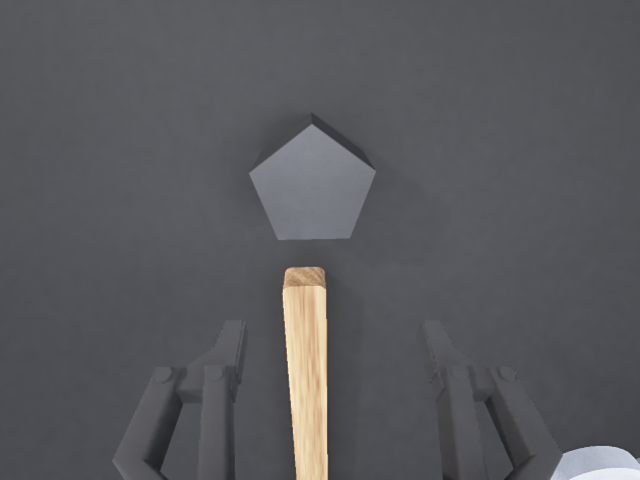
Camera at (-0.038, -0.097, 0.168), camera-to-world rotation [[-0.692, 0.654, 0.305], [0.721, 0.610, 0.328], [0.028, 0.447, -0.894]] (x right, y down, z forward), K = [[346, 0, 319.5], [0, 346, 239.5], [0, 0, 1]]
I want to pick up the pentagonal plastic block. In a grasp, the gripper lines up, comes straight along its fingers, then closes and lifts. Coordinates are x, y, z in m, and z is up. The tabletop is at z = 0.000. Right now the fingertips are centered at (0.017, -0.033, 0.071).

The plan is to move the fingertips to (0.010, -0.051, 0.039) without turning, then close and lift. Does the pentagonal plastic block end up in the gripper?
No.

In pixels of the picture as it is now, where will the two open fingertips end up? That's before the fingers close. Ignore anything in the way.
(236, 242) and (384, 244)

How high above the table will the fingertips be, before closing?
0.039 m
